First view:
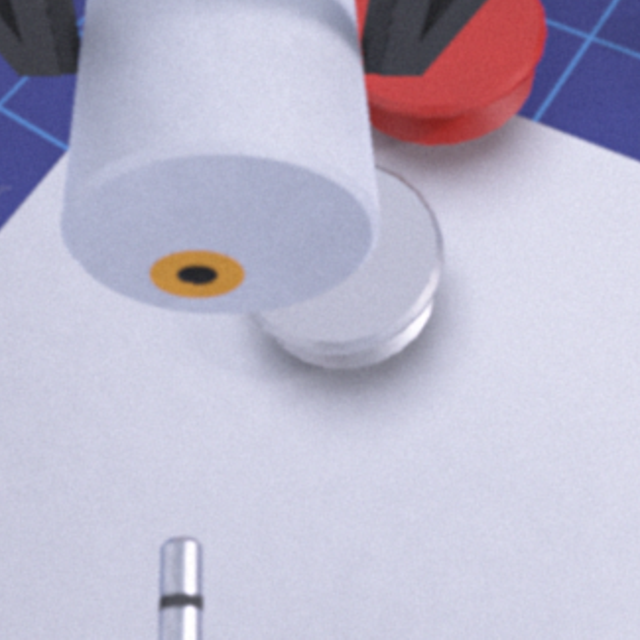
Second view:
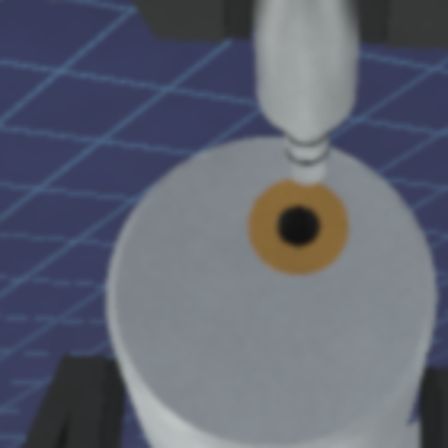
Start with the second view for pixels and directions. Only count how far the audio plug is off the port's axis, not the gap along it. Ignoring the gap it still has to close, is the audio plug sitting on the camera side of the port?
Yes
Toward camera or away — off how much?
4.1 mm toward the camera.
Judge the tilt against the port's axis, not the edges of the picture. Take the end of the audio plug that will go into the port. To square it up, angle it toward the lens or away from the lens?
Away from the lens
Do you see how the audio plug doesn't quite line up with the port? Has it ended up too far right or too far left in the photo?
It's ended up too far right.
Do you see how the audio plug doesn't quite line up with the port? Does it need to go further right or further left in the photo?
It needs to go further left.
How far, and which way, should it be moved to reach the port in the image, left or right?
0.7 mm left
